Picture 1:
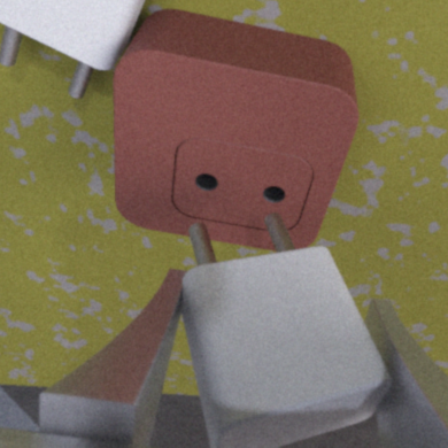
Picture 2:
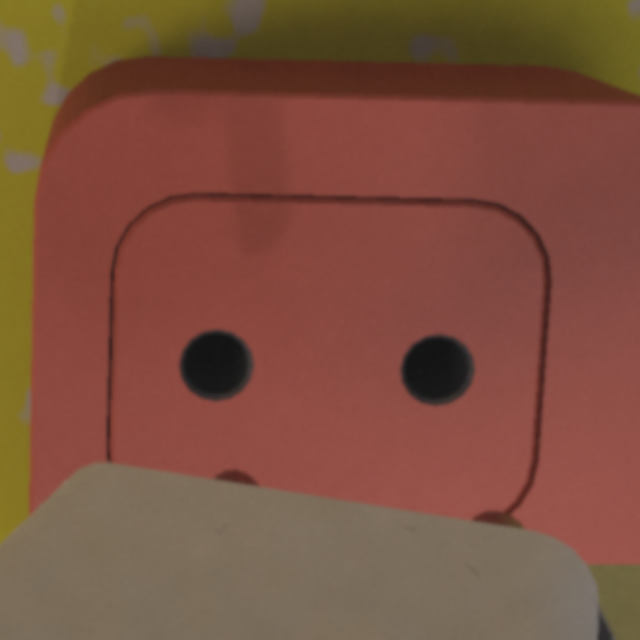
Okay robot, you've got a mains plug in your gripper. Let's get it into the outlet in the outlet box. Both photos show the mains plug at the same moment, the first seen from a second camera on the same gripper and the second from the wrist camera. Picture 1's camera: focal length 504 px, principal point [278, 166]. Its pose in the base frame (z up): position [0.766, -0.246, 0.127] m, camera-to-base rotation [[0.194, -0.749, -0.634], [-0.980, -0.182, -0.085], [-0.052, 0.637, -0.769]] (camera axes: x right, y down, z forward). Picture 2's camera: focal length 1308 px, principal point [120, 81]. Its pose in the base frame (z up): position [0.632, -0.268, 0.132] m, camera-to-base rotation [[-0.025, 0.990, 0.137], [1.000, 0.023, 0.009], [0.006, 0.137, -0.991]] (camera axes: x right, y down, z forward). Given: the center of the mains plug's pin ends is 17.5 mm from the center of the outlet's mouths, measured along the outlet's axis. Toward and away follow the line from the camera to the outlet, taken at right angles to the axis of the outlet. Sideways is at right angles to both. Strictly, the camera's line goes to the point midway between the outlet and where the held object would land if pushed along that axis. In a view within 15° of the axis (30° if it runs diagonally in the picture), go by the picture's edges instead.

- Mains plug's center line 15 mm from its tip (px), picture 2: [316, 615]
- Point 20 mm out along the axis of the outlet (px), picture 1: [231, 242]
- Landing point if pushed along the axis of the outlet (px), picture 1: [243, 175]
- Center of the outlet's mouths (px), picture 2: [327, 367]
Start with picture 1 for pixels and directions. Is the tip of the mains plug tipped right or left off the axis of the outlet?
Left
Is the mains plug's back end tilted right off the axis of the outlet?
Yes
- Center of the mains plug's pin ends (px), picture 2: [363, 515]
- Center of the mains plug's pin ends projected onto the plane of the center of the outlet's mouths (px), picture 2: [324, 421]
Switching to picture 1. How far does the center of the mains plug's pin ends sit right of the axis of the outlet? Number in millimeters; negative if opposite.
0
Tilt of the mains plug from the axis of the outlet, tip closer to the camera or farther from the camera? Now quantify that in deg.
Closer, 1°
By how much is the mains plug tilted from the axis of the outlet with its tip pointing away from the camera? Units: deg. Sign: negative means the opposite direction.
-1
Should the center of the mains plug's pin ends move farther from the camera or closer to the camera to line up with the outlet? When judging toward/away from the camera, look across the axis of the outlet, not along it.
Farther
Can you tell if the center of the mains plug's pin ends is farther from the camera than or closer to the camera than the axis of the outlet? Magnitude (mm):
Closer, 5 mm
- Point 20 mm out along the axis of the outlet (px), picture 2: [373, 467]
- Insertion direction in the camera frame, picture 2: [-0.01, -0.14, 0.99]
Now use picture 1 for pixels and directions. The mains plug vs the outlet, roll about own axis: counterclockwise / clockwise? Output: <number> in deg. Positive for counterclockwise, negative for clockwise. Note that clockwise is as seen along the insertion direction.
+2
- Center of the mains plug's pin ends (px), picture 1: [235, 222]
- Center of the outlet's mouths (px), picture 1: [240, 188]
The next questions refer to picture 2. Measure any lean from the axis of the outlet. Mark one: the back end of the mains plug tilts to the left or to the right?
left
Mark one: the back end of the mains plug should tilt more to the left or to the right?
right
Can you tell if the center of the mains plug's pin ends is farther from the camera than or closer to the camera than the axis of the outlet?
Farther
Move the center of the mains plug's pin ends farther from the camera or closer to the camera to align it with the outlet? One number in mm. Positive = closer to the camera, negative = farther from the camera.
+4
